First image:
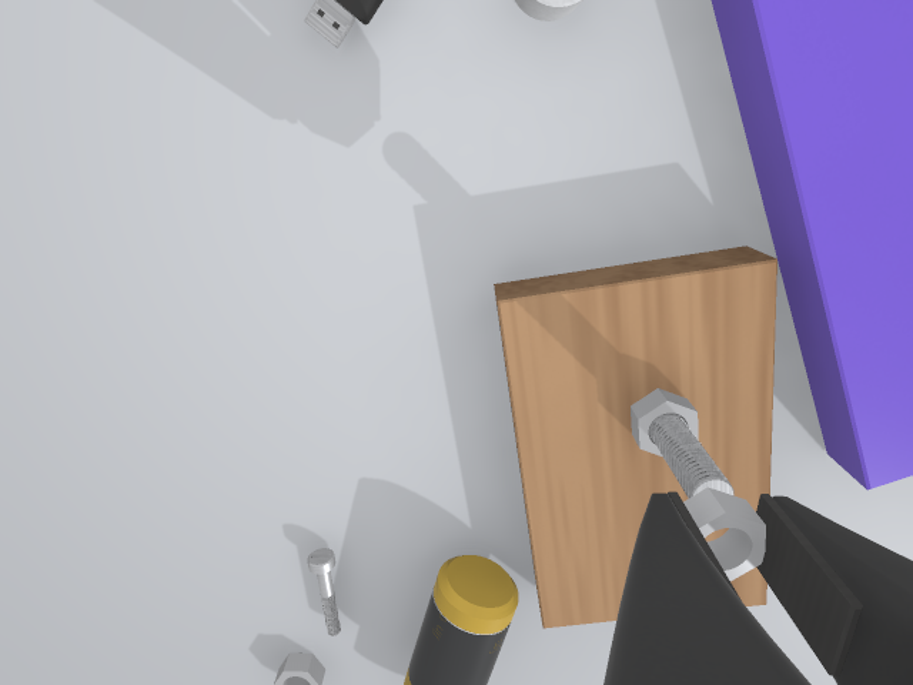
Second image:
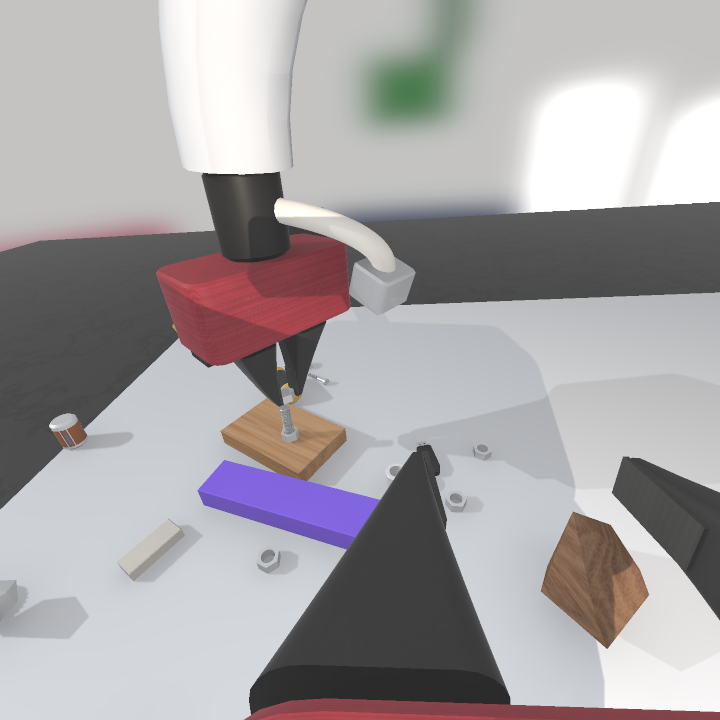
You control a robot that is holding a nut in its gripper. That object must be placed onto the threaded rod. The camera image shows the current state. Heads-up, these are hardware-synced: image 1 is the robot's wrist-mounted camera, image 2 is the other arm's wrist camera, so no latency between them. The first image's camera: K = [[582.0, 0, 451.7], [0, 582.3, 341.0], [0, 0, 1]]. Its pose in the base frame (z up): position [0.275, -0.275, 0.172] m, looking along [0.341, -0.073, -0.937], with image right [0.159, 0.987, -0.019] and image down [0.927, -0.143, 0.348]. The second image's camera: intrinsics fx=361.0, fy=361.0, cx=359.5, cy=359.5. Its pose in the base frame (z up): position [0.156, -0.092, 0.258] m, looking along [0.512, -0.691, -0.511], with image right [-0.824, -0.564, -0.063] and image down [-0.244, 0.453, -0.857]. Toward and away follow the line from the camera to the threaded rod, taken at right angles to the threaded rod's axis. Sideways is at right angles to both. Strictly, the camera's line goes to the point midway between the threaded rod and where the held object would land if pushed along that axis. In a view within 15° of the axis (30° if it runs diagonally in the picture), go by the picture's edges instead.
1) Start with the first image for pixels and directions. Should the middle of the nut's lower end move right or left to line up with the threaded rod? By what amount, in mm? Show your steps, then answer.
Leading end at [706, 521], threaded rod at [713, 497]
Gap along the axis ≈ 6.5 mm
Pushed straight on, it lands at [692, 498]
Its miss has a component of 18.1 px left
Scale that way ≈ 5.68 px/mm
Offset = 18.1 / 5.68 = 3.2 mm
Final answer: Right, 3.2 mm

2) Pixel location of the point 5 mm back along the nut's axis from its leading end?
[719, 542]

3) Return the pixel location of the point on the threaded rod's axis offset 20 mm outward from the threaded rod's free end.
[767, 577]

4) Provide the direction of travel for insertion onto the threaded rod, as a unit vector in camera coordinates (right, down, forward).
[0.02, -0.35, 0.94]

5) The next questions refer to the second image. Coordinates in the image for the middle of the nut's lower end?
[286, 398]

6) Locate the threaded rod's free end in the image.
[284, 407]

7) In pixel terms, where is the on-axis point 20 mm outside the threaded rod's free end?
[279, 387]

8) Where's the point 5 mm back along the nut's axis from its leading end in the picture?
[285, 393]

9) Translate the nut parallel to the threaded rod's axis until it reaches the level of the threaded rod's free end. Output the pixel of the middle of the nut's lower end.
[287, 405]
